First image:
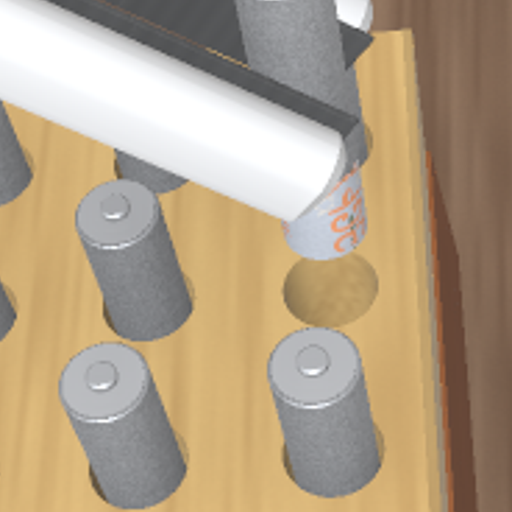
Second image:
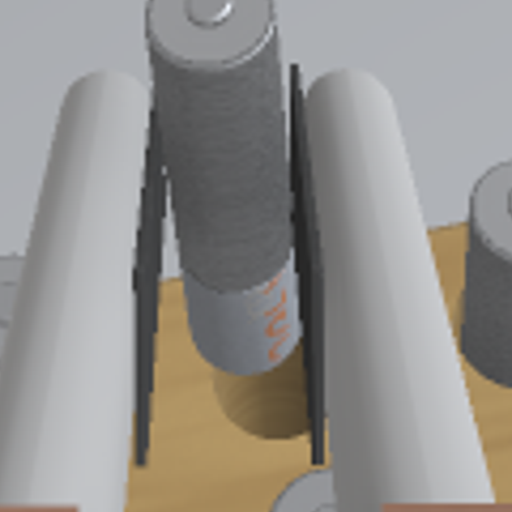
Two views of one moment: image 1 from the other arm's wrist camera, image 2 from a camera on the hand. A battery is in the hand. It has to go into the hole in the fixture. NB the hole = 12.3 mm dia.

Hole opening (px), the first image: (330, 287)
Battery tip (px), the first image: (325, 228)
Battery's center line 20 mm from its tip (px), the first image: (306, 118)
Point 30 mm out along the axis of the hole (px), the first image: (299, 135)
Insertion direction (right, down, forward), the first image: [0.15, 0.59, 0.79]
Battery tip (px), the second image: (245, 321)
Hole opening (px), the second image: (276, 374)
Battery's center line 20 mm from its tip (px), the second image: (230, 192)
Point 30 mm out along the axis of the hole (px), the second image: (268, 185)
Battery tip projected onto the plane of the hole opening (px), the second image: (248, 374)
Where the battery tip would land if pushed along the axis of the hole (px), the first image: (333, 270)

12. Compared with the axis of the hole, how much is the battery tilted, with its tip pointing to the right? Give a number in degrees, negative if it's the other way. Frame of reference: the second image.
2

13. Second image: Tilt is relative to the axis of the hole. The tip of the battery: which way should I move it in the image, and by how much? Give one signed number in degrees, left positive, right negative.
2°
